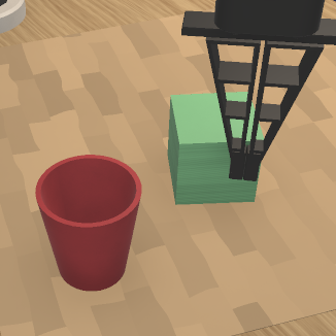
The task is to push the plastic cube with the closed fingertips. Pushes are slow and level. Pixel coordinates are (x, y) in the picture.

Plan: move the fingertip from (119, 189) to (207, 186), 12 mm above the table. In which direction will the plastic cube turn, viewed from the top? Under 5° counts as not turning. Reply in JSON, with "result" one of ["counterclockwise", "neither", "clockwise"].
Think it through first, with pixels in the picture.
In the picture, it goes mostly right.
The center of mass is at (212, 148). Projected to the push's height, it's at (210, 165).
The push's line passes below the center of mass.
Pushing right, below the center of mass, turns it counterclockwise.
Answer: {"result": "counterclockwise"}
